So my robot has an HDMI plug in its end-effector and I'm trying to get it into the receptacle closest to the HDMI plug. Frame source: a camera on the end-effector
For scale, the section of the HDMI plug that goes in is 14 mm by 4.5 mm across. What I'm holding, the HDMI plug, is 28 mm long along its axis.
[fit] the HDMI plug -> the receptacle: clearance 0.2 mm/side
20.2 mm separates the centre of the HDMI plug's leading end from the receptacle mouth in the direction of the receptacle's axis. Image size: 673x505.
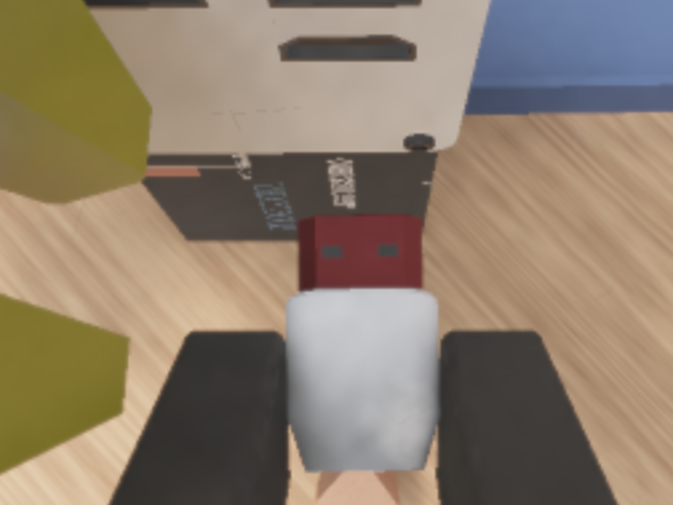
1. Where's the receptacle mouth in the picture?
(347, 48)
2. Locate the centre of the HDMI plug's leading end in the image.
(359, 219)
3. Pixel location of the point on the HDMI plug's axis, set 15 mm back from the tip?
(362, 350)
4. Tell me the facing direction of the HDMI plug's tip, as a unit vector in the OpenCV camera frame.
[-0.02, -0.99, 0.12]
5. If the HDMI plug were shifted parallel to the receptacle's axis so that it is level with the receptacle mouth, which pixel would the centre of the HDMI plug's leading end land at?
(359, 49)
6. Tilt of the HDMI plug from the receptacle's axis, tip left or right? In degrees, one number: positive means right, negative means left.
-1
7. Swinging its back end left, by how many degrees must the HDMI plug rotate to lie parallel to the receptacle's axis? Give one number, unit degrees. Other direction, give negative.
1
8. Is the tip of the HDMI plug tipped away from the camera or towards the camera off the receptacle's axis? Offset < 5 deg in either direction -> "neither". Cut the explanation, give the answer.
neither
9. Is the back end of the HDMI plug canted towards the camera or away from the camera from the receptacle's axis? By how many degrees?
0 deg
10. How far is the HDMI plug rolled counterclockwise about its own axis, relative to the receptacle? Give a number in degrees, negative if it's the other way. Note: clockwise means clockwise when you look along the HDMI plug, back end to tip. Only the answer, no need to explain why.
-1
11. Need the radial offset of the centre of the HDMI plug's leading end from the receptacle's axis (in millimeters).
1.4 mm
